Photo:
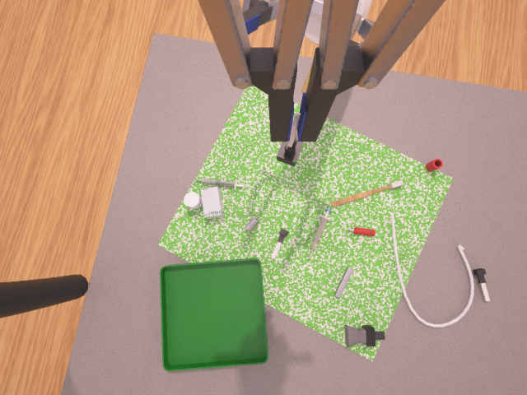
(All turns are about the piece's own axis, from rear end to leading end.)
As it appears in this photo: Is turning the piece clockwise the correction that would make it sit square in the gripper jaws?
No
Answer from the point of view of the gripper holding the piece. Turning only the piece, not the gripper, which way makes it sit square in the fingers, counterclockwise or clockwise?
Counterclockwise
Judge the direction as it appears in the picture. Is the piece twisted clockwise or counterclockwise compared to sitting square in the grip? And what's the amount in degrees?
Clockwise, 22 degrees
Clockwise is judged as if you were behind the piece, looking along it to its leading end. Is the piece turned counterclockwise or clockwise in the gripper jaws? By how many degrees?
Clockwise, 22 degrees
